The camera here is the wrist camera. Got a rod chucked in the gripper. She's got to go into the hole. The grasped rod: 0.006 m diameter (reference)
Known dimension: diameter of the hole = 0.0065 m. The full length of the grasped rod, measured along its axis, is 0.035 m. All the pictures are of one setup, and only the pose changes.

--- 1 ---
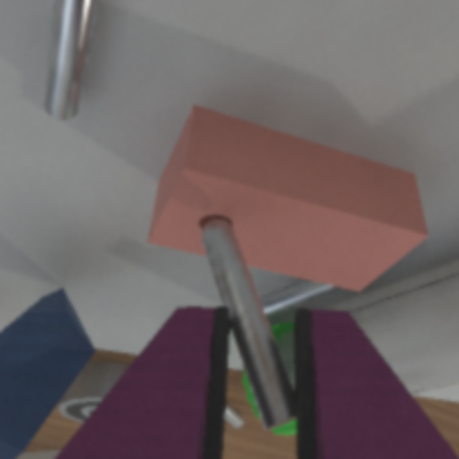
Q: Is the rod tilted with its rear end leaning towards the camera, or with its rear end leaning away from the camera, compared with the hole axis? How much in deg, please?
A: away, 6°

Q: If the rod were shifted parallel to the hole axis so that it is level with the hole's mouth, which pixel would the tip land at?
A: [214, 214]

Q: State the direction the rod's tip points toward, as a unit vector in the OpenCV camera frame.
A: [-0.34, -0.79, 0.50]

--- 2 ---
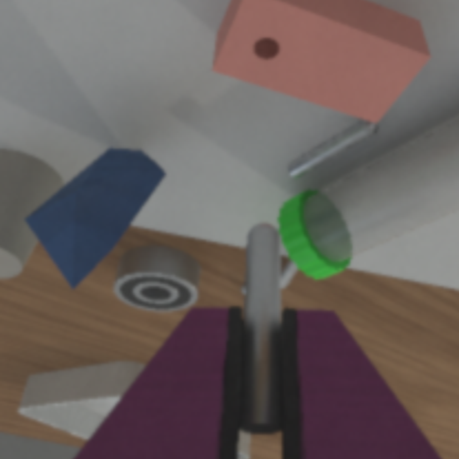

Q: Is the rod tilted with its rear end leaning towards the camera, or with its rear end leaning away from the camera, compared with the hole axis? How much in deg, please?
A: 0°

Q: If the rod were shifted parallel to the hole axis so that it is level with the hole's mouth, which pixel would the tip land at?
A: [266, 55]

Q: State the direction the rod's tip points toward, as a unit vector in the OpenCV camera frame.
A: [0.02, -0.76, 0.65]

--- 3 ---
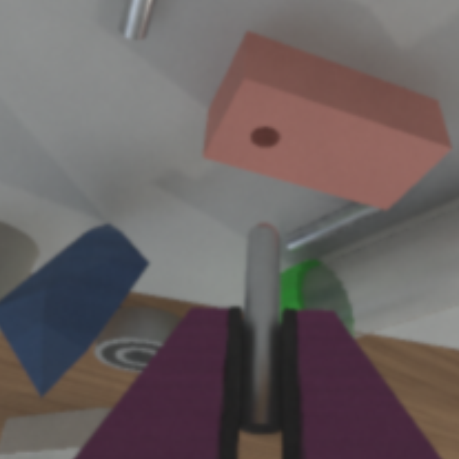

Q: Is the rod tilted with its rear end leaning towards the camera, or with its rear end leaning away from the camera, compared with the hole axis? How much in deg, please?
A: 0°

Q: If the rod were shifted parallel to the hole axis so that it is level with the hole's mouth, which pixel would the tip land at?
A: [265, 137]

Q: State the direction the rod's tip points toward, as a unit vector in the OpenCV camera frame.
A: [0.02, -0.76, 0.65]

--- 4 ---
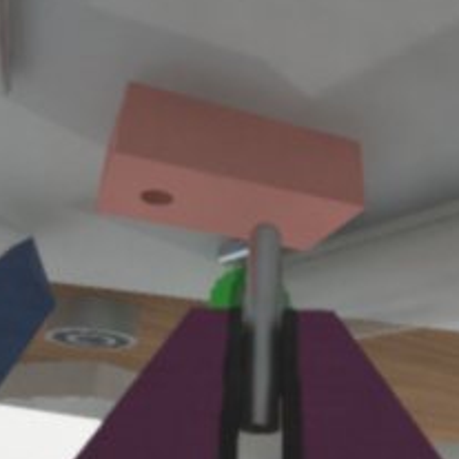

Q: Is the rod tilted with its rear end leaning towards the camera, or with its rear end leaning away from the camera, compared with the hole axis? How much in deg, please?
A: towards, 9°

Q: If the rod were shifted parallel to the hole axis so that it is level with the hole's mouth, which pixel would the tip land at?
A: [266, 199]

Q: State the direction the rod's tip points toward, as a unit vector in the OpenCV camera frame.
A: [0.04, -0.76, 0.64]

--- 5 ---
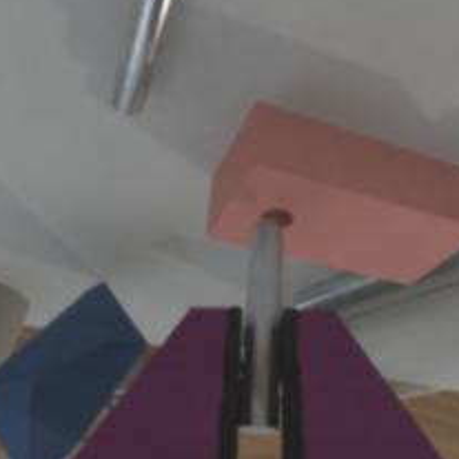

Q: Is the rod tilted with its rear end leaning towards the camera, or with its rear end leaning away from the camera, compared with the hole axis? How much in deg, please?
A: away, 4°

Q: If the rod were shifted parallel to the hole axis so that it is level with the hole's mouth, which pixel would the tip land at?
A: [268, 211]

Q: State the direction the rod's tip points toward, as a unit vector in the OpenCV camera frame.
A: [0.05, -0.81, 0.58]

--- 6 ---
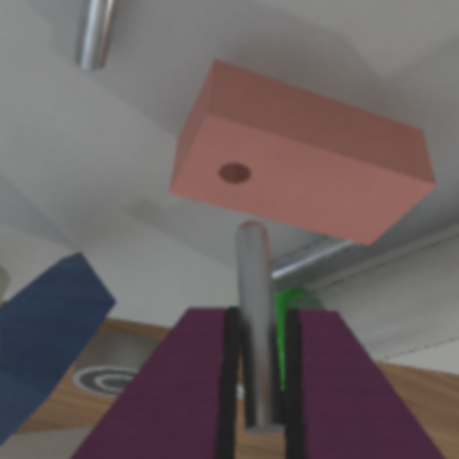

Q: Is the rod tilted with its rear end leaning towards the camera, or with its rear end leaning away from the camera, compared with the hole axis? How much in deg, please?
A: away, 2°

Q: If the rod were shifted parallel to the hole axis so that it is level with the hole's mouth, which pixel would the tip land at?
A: [252, 175]

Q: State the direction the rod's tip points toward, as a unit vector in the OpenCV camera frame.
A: [-0.07, -0.79, 0.61]

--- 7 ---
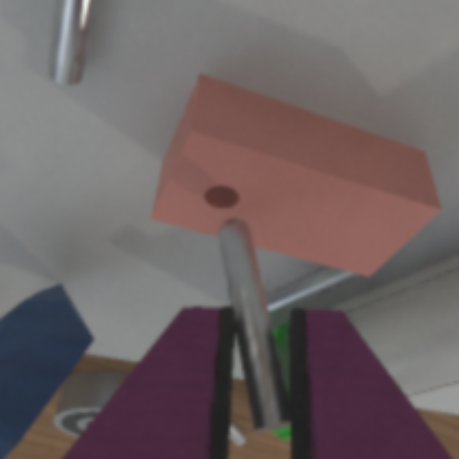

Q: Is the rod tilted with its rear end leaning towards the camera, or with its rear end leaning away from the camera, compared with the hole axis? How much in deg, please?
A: away, 8°

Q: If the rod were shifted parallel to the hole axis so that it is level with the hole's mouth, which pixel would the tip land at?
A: [232, 208]

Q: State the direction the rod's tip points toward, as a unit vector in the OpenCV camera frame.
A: [-0.21, -0.81, 0.55]

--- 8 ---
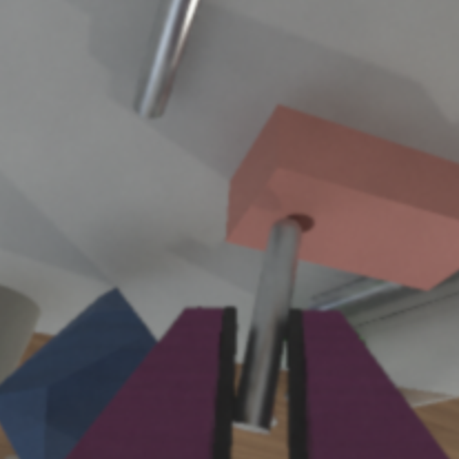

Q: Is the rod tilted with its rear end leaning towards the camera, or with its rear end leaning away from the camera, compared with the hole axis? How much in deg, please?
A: away, 6°

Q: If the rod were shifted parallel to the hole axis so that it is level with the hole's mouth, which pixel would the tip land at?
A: [288, 214]

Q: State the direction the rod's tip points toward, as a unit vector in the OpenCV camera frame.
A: [0.19, -0.81, 0.55]
